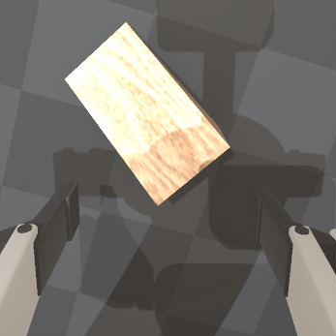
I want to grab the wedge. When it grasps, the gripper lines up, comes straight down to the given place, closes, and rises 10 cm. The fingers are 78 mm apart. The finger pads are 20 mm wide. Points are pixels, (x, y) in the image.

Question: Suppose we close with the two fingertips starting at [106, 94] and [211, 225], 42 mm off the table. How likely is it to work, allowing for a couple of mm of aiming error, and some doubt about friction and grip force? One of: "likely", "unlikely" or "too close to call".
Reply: unlikely
